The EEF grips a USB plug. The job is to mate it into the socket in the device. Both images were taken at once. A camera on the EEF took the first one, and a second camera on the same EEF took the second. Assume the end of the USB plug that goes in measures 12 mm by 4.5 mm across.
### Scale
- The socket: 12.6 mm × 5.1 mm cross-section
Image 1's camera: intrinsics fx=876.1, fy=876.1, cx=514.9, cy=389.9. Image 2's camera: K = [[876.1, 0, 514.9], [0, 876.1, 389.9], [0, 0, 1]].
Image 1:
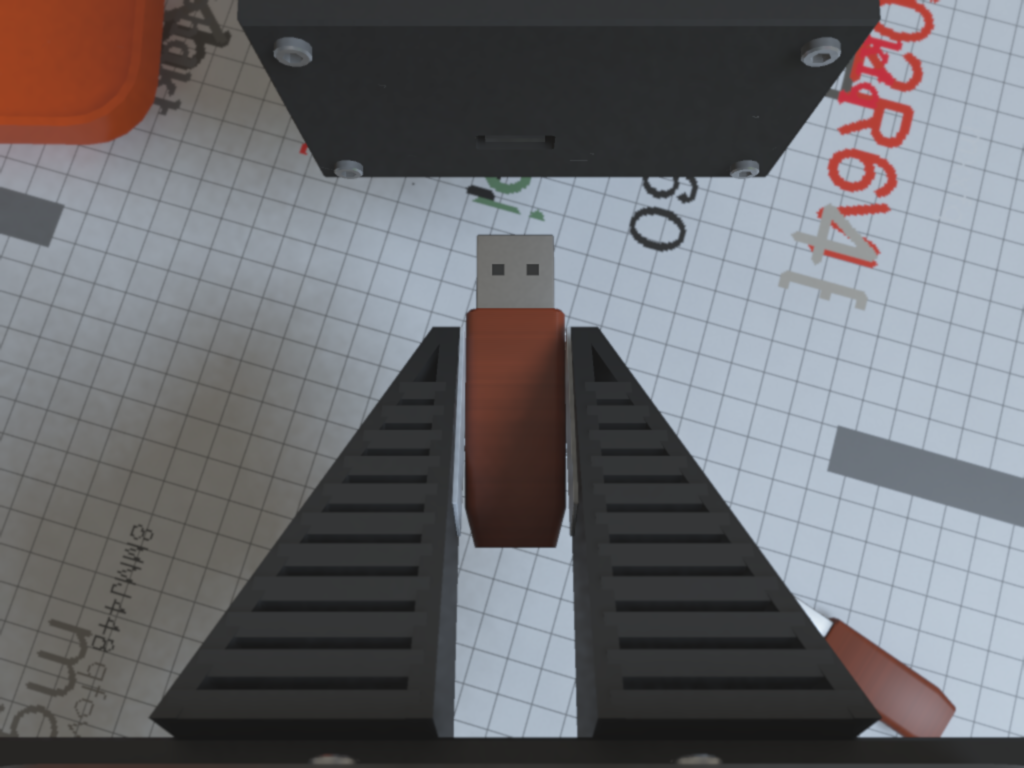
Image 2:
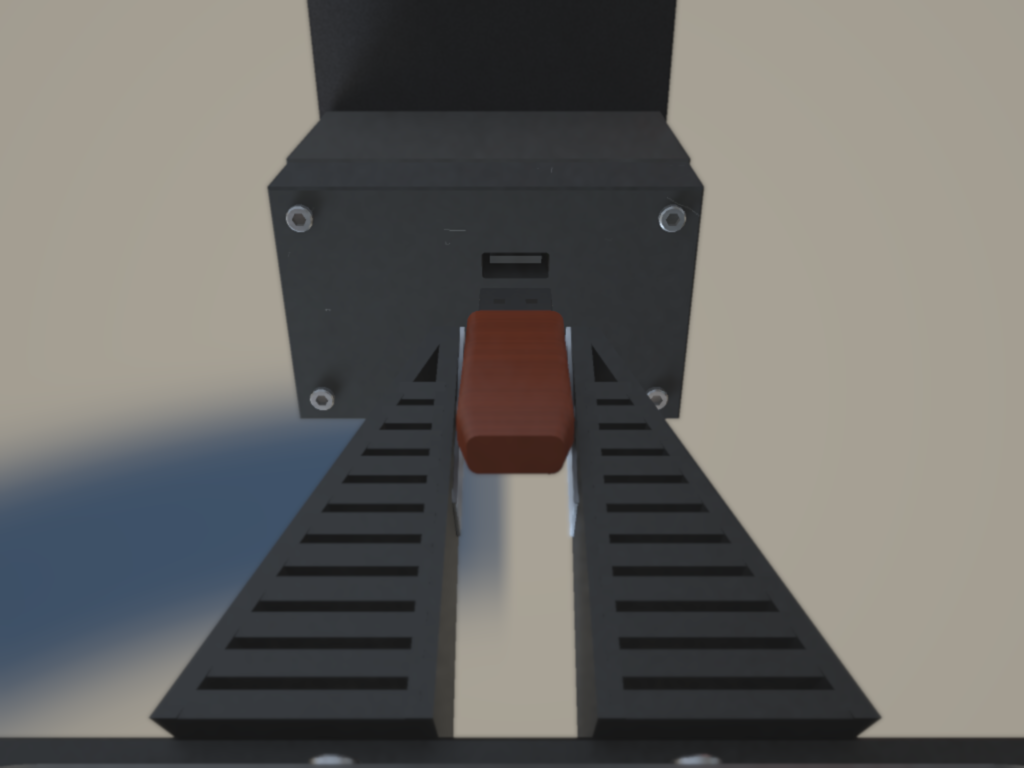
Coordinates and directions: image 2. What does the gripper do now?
It's lined up and straight, so slide it straight in.
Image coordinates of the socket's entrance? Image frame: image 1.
[515, 142]
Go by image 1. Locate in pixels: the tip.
[515, 238]
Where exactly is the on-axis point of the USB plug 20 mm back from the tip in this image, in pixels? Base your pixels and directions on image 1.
[515, 364]
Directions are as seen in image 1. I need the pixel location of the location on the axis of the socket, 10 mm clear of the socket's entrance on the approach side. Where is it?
[515, 202]
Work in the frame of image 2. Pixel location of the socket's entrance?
[515, 265]
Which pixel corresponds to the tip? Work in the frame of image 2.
[515, 299]
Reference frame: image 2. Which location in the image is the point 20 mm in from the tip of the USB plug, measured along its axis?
[515, 353]
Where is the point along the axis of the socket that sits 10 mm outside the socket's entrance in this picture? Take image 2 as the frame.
[515, 286]
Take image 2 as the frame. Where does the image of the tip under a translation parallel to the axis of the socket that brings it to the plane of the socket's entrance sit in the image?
[515, 265]
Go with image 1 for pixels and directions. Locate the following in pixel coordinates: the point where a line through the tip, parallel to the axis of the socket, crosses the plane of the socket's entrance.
[515, 142]
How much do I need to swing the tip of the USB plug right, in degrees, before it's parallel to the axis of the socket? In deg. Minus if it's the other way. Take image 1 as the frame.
0.0
